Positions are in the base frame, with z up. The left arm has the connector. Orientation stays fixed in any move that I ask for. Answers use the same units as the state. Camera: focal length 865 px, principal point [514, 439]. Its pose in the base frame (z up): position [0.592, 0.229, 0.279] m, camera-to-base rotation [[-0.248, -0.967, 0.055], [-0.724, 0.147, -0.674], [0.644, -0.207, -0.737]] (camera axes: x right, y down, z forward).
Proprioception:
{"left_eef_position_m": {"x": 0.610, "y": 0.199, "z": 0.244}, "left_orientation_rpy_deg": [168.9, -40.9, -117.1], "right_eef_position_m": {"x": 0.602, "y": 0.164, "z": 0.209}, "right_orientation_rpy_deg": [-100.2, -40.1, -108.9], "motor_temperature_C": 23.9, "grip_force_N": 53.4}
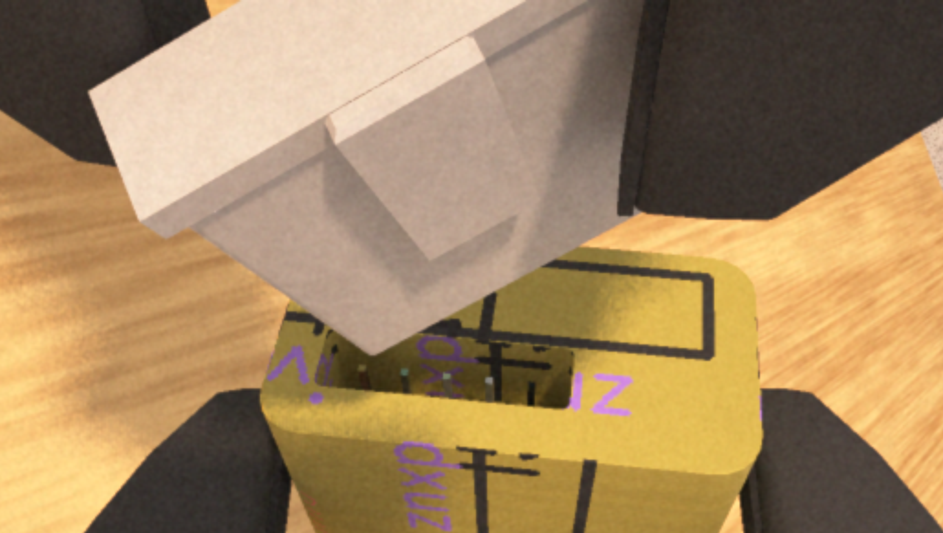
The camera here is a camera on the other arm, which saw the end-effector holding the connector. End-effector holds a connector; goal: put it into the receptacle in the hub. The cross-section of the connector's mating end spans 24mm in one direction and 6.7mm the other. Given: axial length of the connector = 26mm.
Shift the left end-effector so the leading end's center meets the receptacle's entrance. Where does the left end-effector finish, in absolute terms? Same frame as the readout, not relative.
{"x": 0.606, "y": 0.190, "z": 0.224}
